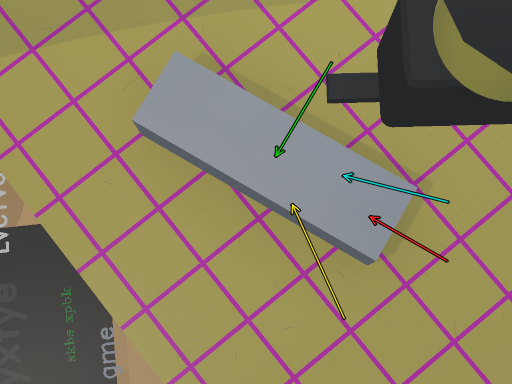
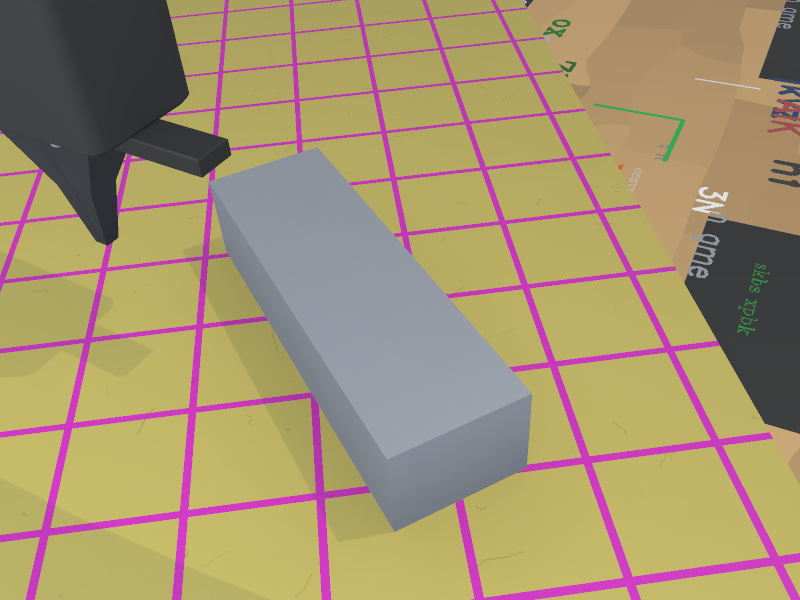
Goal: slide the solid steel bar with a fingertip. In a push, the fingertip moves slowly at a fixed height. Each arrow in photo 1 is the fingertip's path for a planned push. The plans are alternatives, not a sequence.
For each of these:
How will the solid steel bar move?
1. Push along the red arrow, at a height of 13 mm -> It slides along with almost no turn.
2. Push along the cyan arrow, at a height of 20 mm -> It slides along with almost no turn.
